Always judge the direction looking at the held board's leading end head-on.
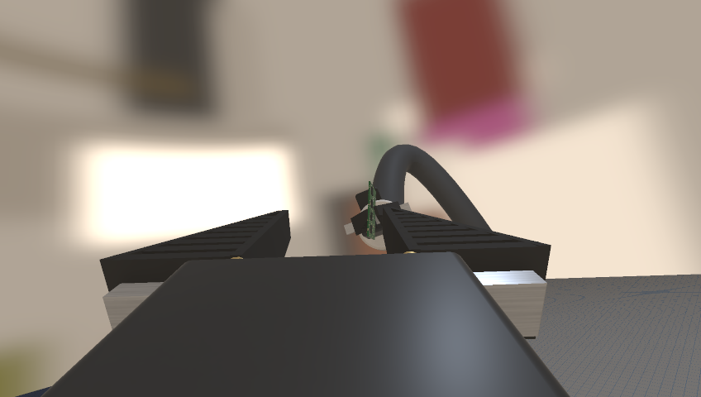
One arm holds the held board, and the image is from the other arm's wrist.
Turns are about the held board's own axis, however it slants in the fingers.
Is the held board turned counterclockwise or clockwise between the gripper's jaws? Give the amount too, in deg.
21° clockwise
